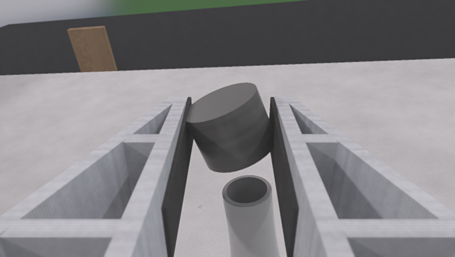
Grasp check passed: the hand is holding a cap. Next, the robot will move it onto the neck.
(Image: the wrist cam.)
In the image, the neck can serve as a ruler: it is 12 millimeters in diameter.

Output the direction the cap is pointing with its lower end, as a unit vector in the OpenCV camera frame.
[0.37, 0.84, 0.40]
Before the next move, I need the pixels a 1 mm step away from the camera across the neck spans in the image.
2.6
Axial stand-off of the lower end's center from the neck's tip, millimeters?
12 mm
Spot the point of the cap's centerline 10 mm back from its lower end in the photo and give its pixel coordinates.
(224, 111)
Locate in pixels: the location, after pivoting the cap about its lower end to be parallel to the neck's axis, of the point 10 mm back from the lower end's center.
(236, 110)
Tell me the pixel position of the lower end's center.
(241, 150)
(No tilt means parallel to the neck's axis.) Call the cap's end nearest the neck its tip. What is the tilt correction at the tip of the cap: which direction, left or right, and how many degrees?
Left, 15°
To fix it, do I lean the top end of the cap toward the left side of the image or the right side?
Right side
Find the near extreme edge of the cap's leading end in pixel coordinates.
(243, 170)
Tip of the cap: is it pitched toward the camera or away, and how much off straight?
Toward, 4°
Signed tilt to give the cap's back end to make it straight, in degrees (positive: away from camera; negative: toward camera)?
-4°
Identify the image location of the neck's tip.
(246, 189)
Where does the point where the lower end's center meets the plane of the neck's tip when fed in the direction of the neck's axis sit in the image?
(246, 191)
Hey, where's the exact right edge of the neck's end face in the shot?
(271, 186)
